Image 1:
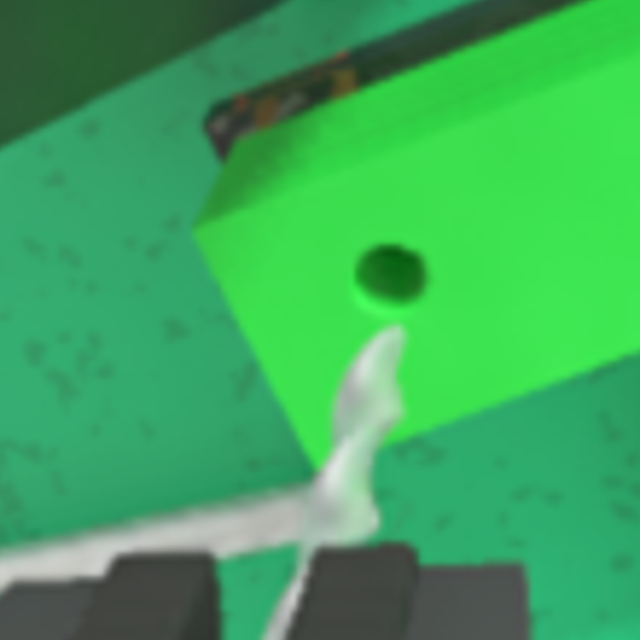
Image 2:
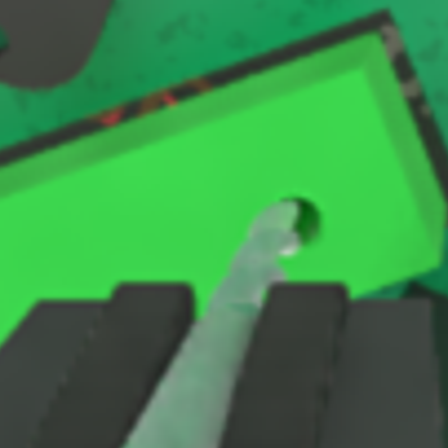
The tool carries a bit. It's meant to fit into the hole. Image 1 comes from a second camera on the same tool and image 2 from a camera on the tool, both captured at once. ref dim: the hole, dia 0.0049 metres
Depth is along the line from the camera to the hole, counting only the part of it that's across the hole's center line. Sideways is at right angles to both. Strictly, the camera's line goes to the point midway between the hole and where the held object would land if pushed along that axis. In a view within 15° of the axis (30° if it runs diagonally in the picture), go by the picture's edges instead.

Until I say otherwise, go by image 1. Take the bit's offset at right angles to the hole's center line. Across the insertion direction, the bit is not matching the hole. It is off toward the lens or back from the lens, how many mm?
Back from the lens, 2.0 mm.
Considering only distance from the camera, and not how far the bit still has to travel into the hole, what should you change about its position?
Move it closer to the camera
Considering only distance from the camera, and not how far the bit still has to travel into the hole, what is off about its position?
It is too far from the camera
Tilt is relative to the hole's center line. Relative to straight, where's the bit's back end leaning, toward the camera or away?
It's leaning away from the camera.
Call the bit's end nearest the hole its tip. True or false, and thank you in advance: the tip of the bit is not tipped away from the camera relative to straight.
True
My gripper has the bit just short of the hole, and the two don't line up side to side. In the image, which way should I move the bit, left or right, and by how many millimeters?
Left, 0.8 mm
